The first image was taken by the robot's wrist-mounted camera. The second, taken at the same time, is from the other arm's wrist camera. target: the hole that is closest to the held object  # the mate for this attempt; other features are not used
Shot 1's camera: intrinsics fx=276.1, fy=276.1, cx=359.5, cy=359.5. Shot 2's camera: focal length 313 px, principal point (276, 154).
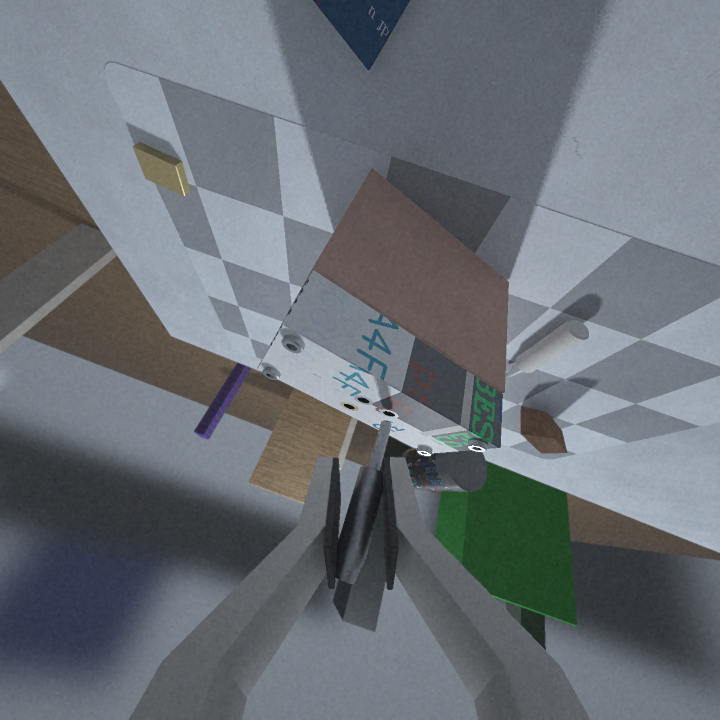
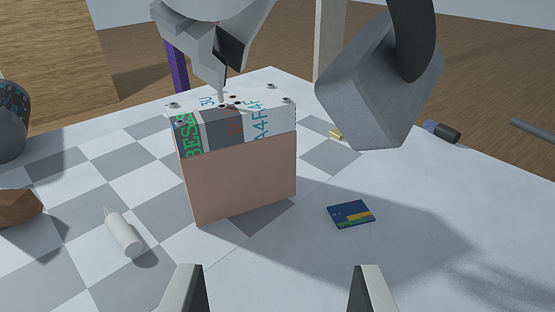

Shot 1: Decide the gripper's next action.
It's lined up and straight, so guide it straight in.
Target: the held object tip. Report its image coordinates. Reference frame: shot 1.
(386, 421)
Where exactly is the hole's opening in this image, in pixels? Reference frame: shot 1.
(389, 413)
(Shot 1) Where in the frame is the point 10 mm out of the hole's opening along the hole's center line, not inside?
(382, 439)
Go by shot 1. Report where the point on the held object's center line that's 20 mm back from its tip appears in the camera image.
(371, 477)
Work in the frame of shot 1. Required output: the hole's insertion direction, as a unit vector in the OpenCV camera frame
[0.30, -0.81, 0.50]
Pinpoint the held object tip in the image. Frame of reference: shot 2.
(221, 101)
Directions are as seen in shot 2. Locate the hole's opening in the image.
(221, 106)
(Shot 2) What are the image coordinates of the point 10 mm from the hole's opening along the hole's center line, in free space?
(220, 93)
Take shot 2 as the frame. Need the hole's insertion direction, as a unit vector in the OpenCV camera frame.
[0.03, 0.82, 0.57]
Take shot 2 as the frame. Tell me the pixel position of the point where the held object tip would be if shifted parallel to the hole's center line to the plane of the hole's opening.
(222, 106)
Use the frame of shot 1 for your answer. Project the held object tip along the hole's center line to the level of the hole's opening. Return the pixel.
(388, 413)
